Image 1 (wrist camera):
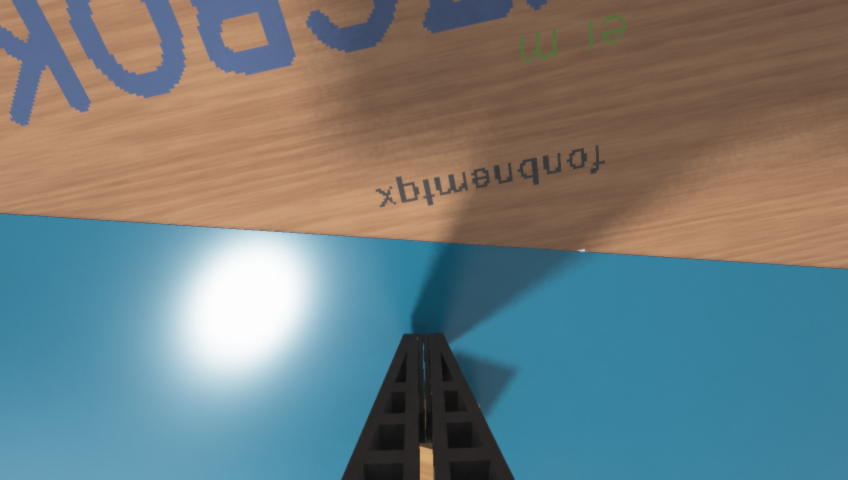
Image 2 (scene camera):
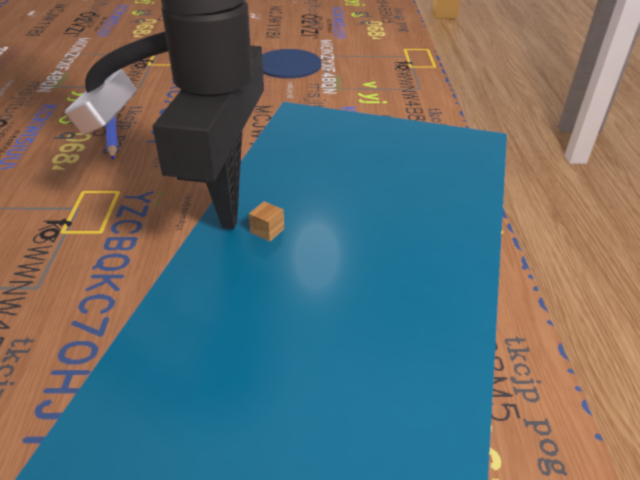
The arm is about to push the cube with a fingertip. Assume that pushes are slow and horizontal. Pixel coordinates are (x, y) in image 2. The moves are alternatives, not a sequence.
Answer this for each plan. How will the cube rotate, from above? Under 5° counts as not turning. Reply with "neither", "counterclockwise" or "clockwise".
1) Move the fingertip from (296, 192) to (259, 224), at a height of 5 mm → counterclockwise
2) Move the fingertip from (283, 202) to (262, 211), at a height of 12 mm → counterclockwise
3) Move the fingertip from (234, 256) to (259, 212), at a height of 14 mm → clockwise
